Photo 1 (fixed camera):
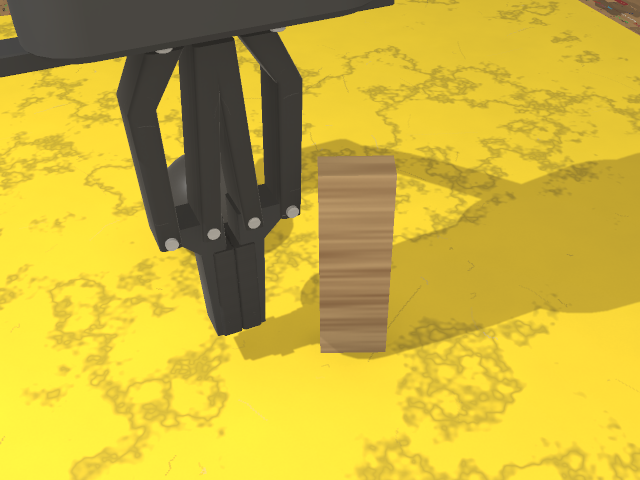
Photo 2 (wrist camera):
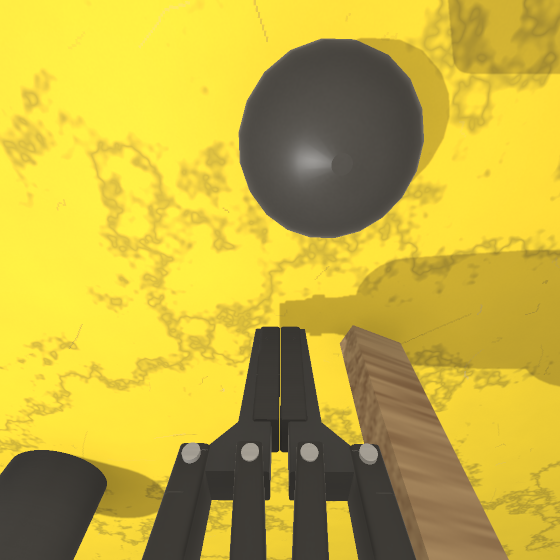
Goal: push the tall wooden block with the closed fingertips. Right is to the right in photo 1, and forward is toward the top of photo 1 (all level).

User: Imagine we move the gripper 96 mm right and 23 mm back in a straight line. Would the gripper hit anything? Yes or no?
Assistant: Yes
